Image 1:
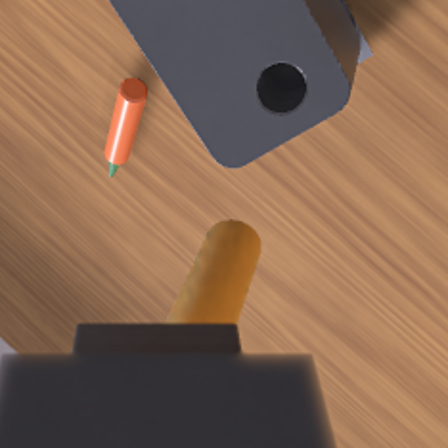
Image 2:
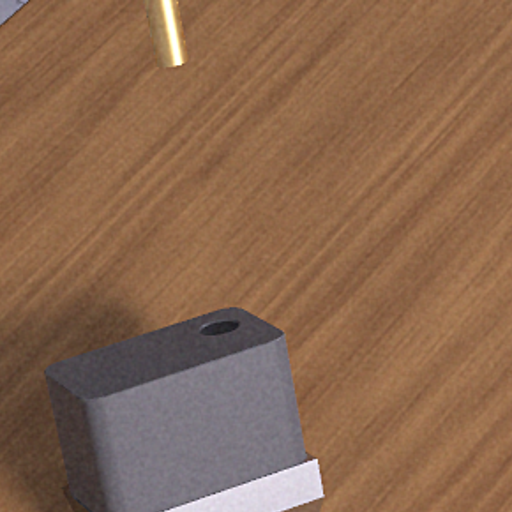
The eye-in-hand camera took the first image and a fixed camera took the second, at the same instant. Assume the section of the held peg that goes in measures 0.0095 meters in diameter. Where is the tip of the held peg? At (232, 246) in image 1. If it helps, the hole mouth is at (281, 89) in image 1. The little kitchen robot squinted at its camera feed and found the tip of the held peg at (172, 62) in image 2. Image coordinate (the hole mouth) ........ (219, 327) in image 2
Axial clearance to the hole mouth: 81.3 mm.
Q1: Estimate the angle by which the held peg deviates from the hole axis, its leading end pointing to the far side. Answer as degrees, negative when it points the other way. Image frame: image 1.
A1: 0
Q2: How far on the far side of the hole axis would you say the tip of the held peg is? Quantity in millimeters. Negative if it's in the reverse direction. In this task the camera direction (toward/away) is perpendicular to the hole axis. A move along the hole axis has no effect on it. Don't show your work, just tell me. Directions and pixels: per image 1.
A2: -1.2
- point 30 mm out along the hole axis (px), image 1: (261, 132)
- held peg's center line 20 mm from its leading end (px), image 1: (206, 310)
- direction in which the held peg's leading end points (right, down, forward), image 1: [0.26, -0.58, 0.77]
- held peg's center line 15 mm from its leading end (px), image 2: (162, 12)
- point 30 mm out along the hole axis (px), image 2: (201, 233)
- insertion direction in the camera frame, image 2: [0.21, 0.91, 0.35]
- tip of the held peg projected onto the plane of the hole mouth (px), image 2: (221, 322)
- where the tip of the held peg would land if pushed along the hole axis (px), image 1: (295, 89)
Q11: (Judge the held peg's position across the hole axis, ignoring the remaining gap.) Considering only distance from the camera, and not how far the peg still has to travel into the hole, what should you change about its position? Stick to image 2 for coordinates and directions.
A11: Move it closer to the camera
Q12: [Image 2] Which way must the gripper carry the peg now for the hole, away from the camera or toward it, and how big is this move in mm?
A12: Toward the camera, 3.4 mm.
